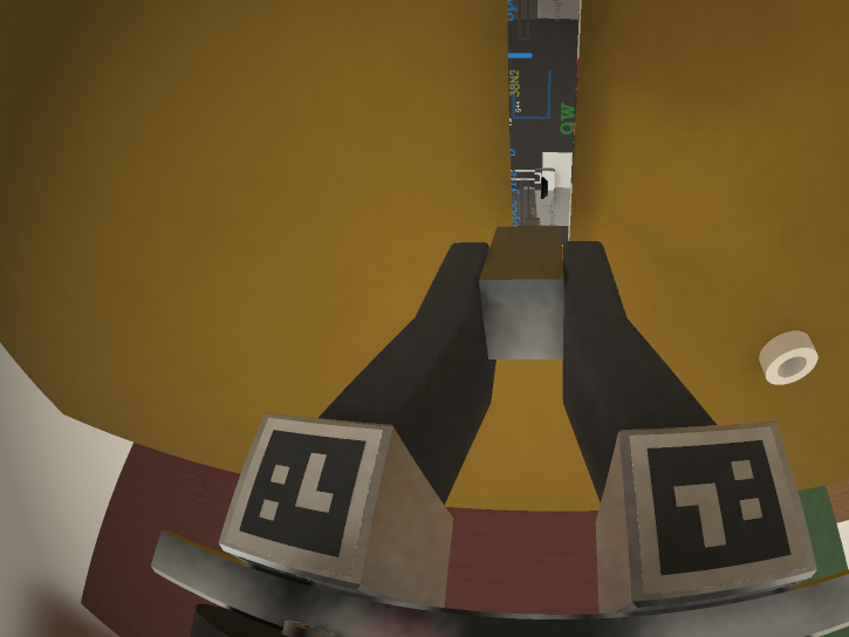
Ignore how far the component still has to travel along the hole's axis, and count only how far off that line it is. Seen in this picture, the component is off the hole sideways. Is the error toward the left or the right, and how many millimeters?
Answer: Toward the left, 1.9 mm

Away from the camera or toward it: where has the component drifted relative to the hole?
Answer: Toward it

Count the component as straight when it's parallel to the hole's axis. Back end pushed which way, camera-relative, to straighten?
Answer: Away from the camera.

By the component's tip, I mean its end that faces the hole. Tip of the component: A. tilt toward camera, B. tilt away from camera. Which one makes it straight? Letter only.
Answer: A

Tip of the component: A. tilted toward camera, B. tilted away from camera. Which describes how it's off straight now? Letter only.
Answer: B
